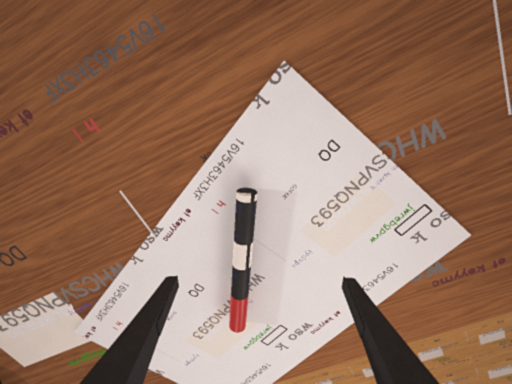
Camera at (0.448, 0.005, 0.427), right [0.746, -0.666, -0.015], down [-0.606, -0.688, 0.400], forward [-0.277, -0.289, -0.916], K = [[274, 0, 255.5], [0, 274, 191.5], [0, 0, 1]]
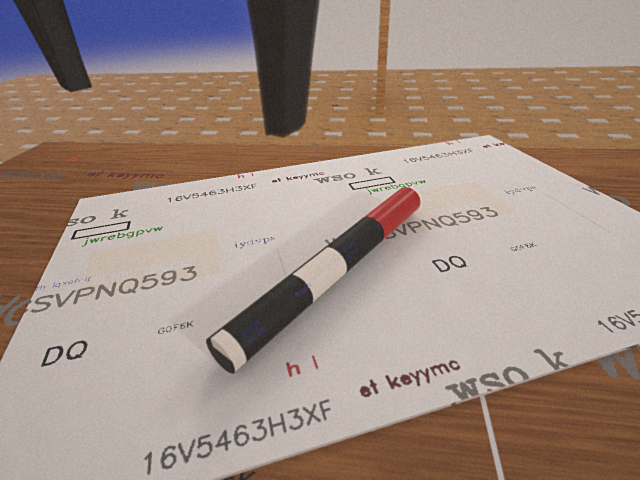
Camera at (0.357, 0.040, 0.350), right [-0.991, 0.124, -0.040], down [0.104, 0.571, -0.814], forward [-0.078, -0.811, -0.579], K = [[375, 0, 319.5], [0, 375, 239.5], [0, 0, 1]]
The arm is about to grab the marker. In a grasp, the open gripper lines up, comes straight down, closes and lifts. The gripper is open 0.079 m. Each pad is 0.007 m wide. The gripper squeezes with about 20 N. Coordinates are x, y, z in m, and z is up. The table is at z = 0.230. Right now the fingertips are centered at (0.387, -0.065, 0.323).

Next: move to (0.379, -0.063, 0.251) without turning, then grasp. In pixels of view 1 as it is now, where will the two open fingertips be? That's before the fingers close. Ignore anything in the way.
(196, 215) and (304, 216)

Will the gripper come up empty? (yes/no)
yes

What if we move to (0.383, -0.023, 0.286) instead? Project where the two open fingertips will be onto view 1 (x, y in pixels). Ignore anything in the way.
(136, 194) and (275, 195)

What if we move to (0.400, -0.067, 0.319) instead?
(202, 265) and (365, 266)

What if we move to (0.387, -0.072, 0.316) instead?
(193, 279) and (346, 281)

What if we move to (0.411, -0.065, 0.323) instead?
(212, 254) and (385, 255)

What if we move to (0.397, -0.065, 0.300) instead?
(201, 242) and (345, 243)

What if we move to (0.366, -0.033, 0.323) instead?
(98, 263) and (265, 264)

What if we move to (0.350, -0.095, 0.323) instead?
(175, 348) and (318, 349)

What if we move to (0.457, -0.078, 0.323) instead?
(310, 215) and (496, 216)
